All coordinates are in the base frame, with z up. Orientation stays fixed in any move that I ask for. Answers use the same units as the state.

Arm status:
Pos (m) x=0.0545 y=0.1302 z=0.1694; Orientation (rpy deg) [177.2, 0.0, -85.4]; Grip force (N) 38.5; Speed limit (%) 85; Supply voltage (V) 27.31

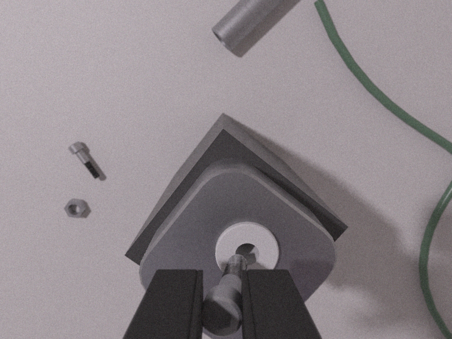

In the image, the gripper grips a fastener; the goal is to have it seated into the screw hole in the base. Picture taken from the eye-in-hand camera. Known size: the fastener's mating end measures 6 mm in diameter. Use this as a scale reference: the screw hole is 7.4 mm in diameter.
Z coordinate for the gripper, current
0.1694 m
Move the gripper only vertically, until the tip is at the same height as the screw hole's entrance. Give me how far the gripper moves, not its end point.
x=0.0000 y=0.0000 z=-0.0018
